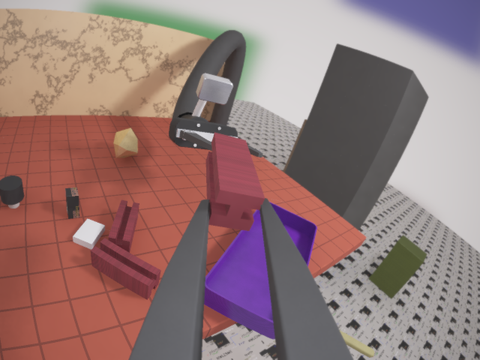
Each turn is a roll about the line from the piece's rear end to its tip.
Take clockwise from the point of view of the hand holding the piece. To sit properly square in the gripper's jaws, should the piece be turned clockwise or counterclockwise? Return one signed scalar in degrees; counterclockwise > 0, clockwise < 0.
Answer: +19.0
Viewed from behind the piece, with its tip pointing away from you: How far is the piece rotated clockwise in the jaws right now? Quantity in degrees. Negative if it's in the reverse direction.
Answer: +19.0
